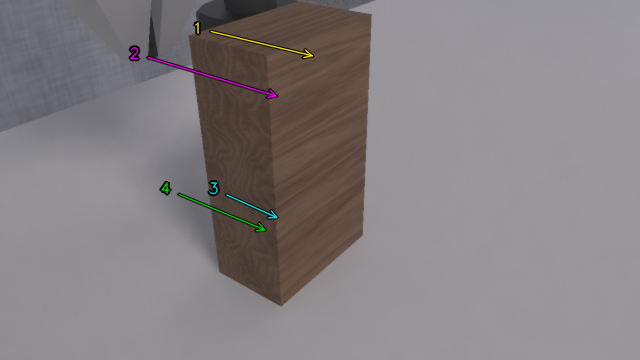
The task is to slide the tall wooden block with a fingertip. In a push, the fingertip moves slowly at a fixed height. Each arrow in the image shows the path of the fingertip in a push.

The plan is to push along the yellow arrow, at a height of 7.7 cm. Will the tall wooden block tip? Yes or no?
Yes
